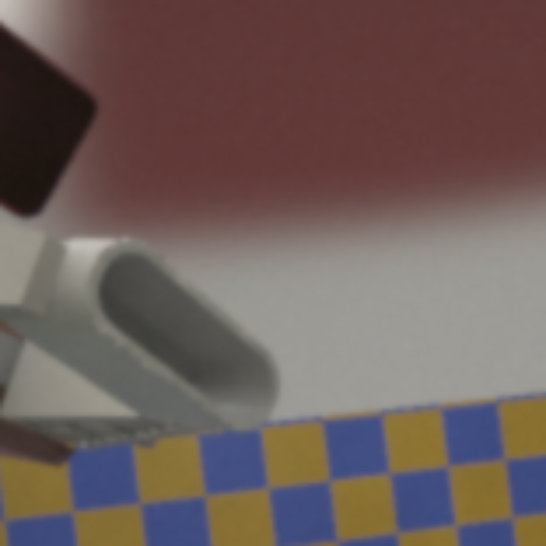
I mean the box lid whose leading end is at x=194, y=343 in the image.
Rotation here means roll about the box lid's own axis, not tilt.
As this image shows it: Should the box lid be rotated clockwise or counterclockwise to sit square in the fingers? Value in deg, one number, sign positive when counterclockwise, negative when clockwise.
9
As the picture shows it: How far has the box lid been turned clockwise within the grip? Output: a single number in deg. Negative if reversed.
9
